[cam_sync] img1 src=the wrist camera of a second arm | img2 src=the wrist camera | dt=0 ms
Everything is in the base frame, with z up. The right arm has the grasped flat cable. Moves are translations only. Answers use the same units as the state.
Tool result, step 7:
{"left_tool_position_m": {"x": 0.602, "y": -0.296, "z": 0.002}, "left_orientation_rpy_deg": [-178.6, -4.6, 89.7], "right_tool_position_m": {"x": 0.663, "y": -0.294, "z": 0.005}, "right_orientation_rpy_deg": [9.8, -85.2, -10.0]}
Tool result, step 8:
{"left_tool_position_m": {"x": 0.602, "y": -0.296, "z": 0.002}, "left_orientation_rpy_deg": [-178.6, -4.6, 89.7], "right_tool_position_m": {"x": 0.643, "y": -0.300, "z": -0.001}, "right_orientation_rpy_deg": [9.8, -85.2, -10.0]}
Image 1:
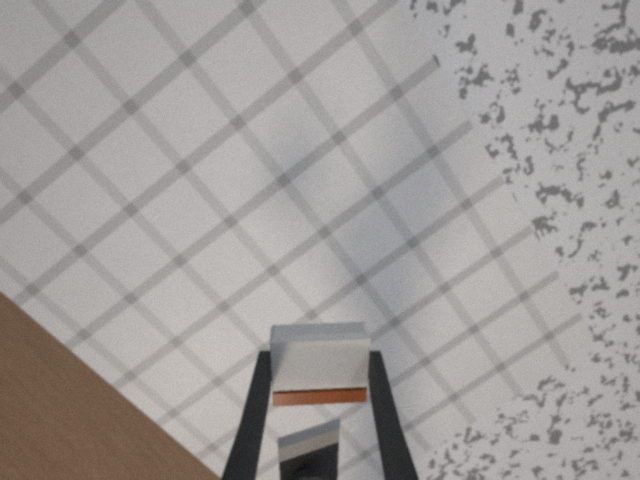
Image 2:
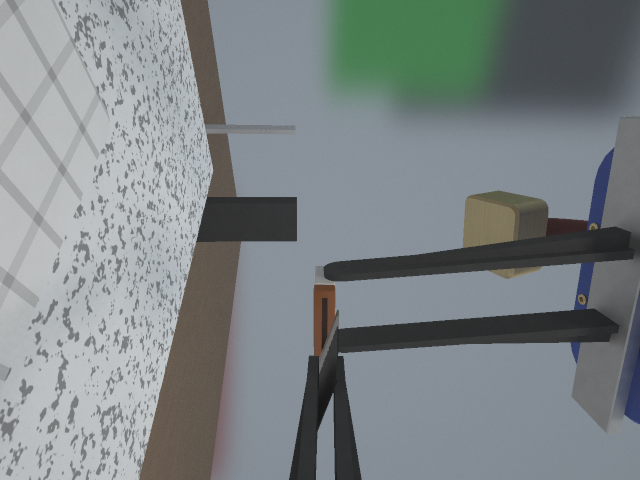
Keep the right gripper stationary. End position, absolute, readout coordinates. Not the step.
{"x": 0.643, "y": -0.300, "z": -0.001}

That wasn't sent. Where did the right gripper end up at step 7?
{"x": 0.663, "y": -0.294, "z": 0.005}
